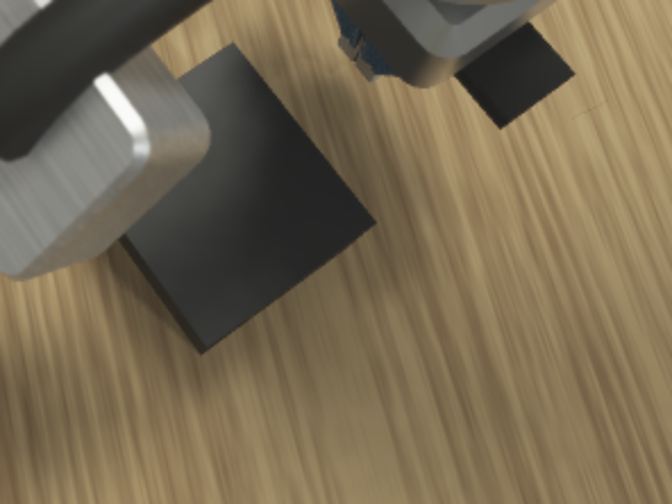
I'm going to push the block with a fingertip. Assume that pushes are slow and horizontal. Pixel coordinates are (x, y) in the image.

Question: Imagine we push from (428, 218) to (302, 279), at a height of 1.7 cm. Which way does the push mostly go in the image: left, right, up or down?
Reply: left

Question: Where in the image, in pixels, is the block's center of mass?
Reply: (216, 204)

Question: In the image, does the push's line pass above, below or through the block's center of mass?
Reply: Below it

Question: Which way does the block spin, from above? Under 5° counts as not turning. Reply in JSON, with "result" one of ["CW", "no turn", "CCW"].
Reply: {"result": "CW"}
